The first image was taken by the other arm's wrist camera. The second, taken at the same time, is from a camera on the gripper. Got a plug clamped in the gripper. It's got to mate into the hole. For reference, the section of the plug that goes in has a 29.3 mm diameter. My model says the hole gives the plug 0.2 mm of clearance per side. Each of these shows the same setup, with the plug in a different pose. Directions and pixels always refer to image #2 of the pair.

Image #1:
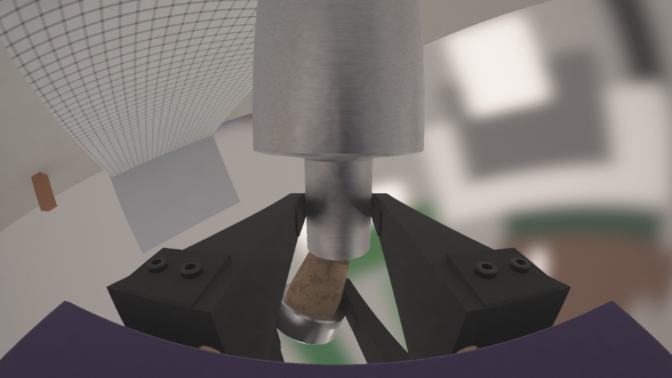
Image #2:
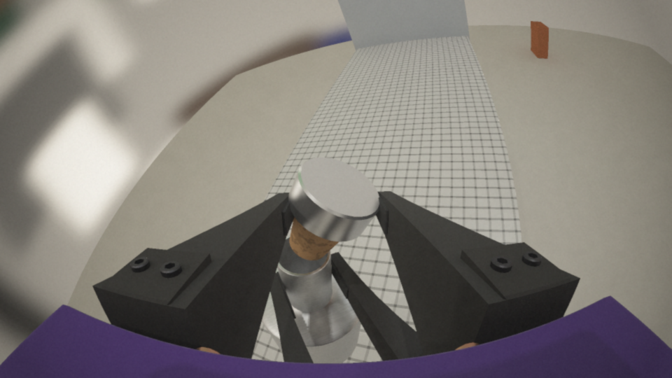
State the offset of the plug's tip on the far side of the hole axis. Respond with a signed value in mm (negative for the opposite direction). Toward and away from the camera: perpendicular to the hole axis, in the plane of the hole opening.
1.2
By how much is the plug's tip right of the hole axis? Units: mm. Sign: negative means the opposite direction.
4.2
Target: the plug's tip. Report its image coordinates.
x=308, y=243
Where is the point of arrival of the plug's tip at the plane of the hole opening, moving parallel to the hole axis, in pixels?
x=309, y=249
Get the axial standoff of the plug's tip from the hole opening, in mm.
5.5 mm

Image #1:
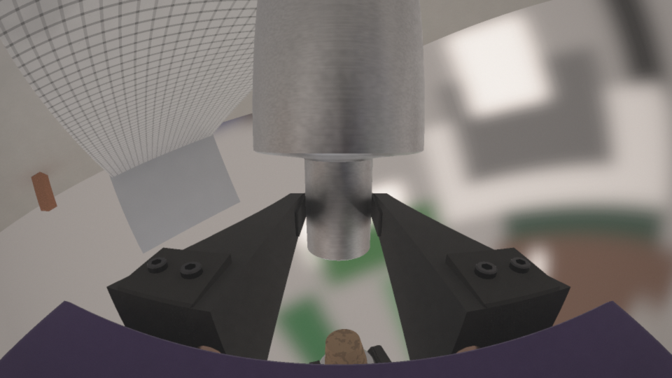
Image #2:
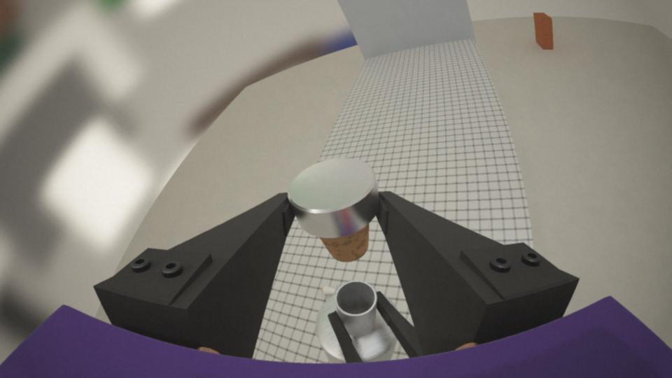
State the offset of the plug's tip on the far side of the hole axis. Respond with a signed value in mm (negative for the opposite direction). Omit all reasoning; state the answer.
-3.9
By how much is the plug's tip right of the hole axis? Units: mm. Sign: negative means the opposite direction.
-1.3
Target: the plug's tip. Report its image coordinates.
x=348, y=246
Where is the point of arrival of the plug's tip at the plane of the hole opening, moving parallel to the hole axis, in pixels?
x=354, y=301
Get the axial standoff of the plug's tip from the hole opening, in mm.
67.6 mm

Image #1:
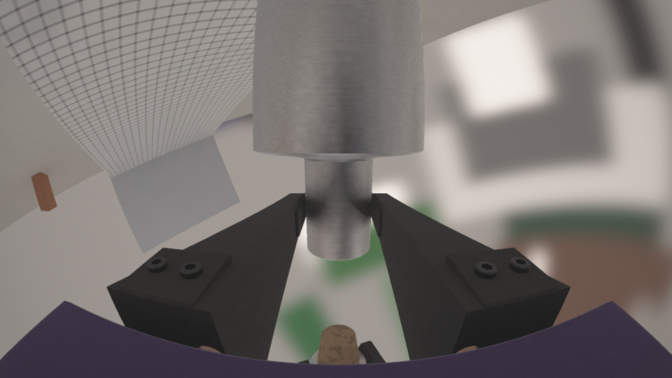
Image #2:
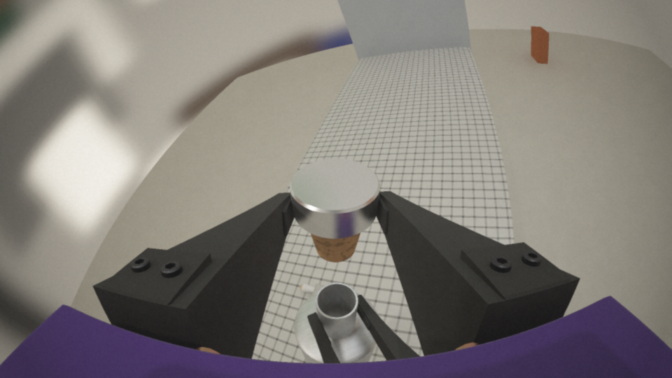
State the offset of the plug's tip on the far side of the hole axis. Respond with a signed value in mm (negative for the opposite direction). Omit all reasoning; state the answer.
0.0
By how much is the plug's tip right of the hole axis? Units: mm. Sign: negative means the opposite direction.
0.0
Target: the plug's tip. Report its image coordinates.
x=335, y=246
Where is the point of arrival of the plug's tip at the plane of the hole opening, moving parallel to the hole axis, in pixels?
x=336, y=300
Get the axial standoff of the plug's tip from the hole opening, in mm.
65.4 mm

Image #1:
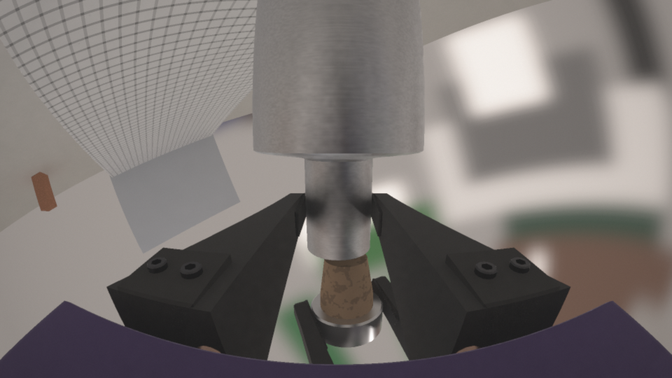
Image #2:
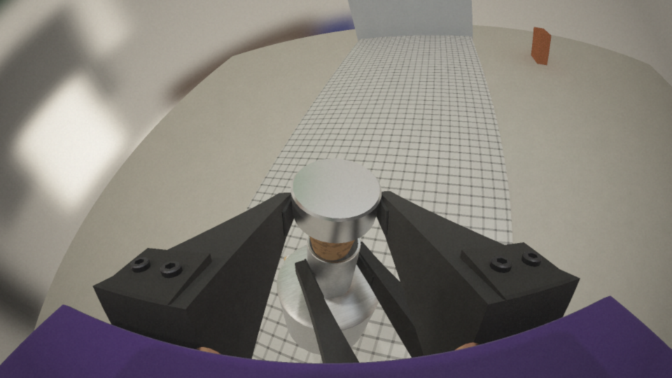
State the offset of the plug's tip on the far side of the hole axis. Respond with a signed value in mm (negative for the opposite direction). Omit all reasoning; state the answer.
-5.6
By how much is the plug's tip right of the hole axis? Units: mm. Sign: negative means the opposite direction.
-1.3
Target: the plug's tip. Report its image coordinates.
x=331, y=243
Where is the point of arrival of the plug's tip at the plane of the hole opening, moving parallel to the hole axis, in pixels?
x=331, y=248
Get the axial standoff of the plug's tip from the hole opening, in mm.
4.4 mm

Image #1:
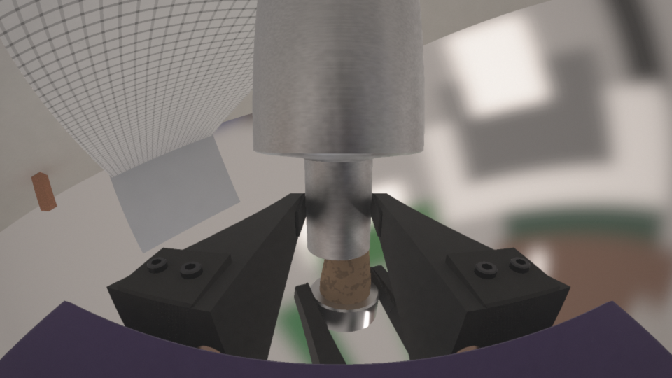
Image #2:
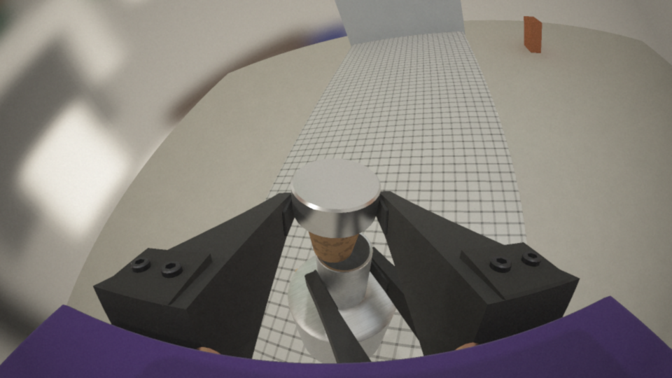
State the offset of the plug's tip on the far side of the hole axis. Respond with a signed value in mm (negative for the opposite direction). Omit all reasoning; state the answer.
0.7
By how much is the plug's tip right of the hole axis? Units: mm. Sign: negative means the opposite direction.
-6.2
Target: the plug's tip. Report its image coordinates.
x=333, y=246
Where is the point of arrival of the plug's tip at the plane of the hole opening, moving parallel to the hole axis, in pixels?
x=333, y=247
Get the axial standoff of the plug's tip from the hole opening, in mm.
0.7 mm
